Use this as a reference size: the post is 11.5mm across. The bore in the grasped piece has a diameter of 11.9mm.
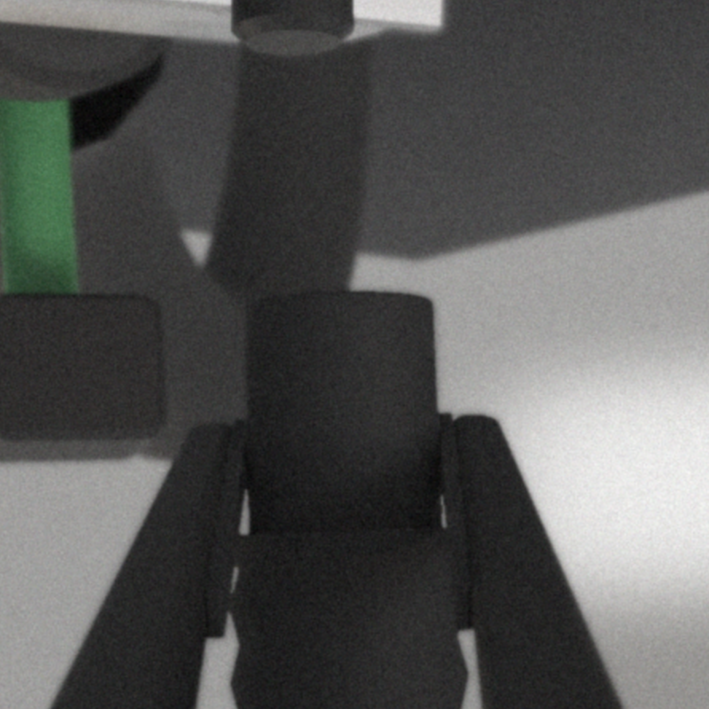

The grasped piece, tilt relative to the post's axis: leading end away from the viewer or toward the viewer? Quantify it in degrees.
2° away
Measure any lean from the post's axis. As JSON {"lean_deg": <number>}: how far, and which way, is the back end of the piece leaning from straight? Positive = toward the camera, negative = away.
{"lean_deg": 2}
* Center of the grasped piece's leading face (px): [339, 303]
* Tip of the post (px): [293, 43]
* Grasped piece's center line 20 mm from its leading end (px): [345, 531]
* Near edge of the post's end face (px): [292, 30]
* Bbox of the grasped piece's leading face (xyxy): [244, 289, 433, 315]
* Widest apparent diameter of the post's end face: 97 px
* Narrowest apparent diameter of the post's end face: 25 px
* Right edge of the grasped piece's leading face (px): [433, 300]
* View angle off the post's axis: 75°
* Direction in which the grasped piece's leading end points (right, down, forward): [-0.03, -0.98, 0.22]
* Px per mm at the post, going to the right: 10.7
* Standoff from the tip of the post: 0.024 m
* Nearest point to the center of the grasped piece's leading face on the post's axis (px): [297, 305]
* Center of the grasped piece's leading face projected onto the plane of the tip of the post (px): [333, 40]
